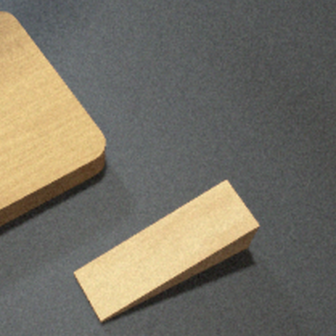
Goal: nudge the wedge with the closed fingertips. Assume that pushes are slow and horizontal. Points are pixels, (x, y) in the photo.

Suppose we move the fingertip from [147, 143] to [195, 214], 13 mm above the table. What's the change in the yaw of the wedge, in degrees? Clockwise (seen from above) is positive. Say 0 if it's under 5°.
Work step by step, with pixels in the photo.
In the photo, it goes mostly down.
The center of mass is at [182, 244]. Projected to the push's height, it's at [183, 239].
The push's line passes right of the center of mass.
Pushing down, right of the center of mass, turns it clockwise.
Answer: 18
